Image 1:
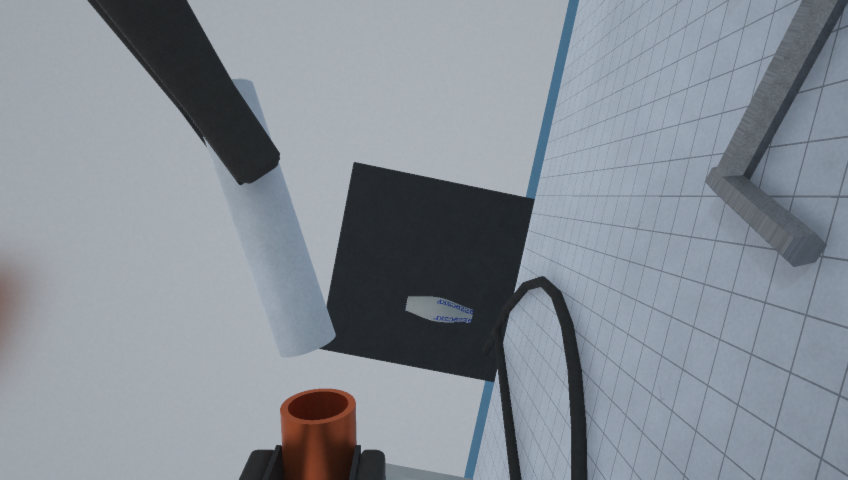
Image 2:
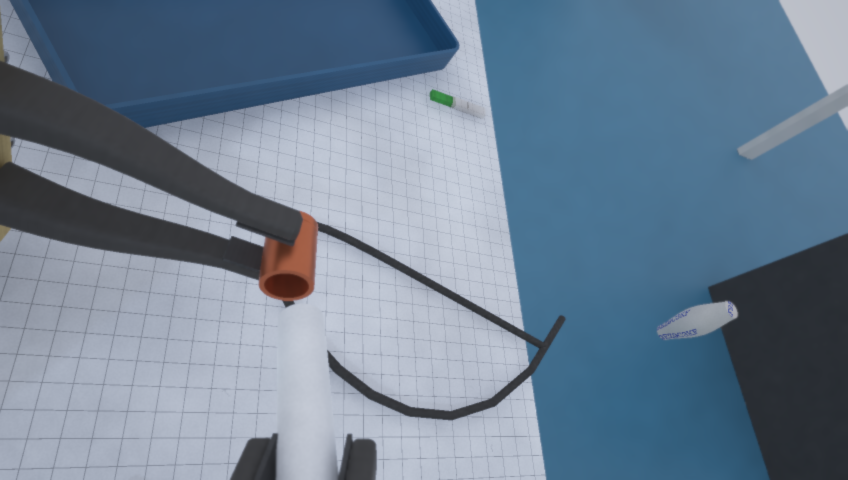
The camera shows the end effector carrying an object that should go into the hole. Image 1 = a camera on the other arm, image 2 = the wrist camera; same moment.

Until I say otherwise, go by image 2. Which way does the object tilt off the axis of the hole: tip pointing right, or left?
left

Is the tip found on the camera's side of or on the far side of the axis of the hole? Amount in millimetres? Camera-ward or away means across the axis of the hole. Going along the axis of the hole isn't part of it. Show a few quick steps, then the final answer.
Image 2: tip at (301, 320), hole at (286, 286)
Image 1: tip at (307, 344), hole at (318, 405)
Let g be the gap along the axis, d the offset away from image 2's camera, and s the offset to the right in image 2
s ≈ 5.4 mm
In image 2 it looks 10.2 mm out along the axis: 0.83 g + 0.56 d - 0.01 s = 10.2
In image 1 it looks -2.0 mm across the axis (right is positive): 1.0 d - 0.04 s = -2.0
Solving: g = 13.6 mm, d = -1.8 mm
Answer: camera's side, 1.8 mm

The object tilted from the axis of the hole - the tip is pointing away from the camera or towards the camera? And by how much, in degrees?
away, 15°
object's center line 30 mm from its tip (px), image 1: (268, 228)
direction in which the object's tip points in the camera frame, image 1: [0.27, 0.95, 0.16]
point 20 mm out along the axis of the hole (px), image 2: (281, 340)
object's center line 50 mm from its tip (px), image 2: (307, 469)
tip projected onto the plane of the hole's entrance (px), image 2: (303, 284)
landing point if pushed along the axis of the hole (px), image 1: (309, 395)
